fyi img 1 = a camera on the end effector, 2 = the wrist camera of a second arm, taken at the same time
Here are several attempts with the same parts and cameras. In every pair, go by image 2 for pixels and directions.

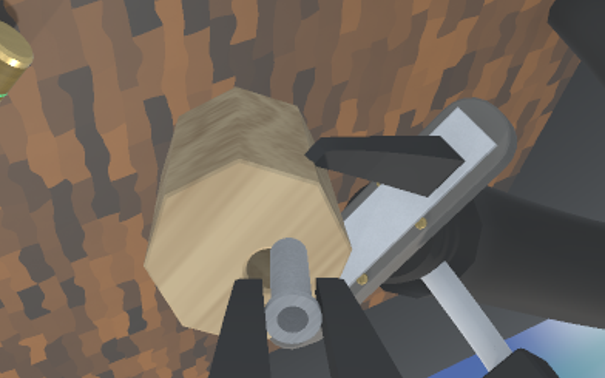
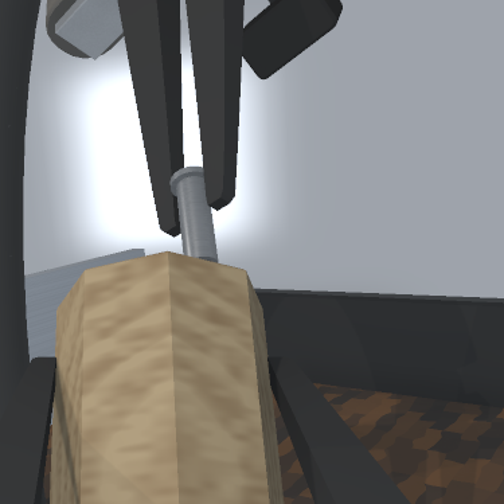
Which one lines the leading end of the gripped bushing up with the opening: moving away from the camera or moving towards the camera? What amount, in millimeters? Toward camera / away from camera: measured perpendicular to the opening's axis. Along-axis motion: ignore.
towards, 5 mm

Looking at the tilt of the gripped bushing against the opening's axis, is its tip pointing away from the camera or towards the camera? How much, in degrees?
towards, 1 degree

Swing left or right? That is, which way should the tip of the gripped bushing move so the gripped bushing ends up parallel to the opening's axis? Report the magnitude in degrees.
left, 2 degrees
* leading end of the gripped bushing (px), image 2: (201, 266)
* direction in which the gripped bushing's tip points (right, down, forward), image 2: [0.04, 0.90, -0.44]

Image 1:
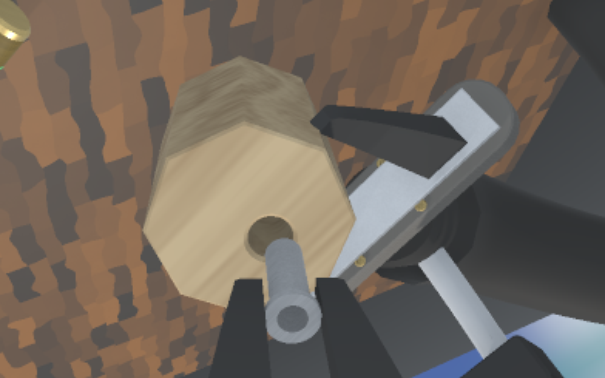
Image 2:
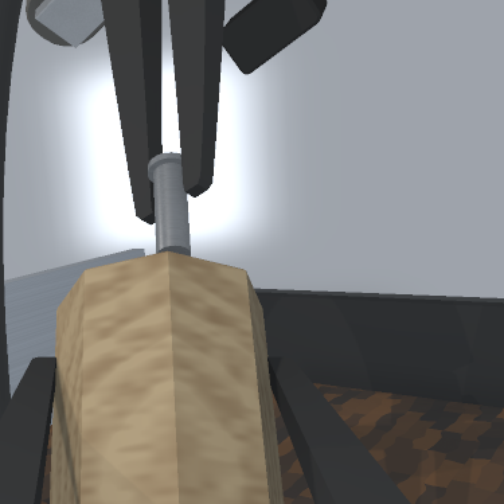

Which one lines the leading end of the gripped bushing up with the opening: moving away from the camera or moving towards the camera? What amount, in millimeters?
away, 1 mm

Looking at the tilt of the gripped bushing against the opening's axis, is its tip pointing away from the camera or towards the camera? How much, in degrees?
0 degrees

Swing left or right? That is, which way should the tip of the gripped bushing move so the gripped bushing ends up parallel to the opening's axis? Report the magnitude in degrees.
0 degrees
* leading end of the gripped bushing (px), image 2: (173, 255)
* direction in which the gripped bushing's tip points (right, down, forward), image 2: [0.00, 0.91, -0.42]

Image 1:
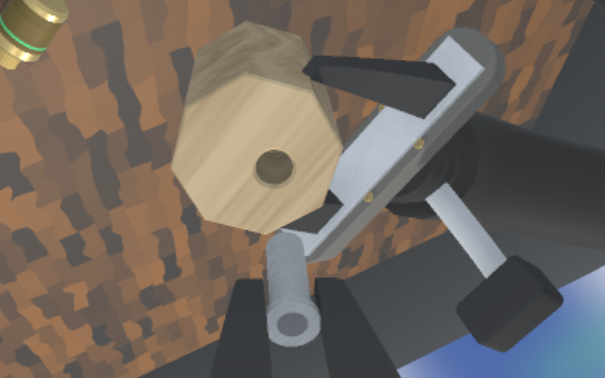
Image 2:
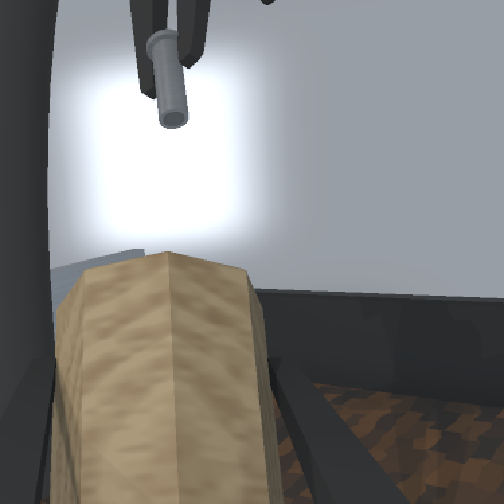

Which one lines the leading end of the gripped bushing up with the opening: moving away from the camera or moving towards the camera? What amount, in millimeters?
towards, 4 mm

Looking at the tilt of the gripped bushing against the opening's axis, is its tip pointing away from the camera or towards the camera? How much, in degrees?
away, 4 degrees

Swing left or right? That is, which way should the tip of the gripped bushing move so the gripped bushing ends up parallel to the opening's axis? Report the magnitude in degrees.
left, 3 degrees
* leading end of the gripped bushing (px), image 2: (173, 119)
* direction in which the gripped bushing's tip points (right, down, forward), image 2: [0.06, 0.93, -0.36]
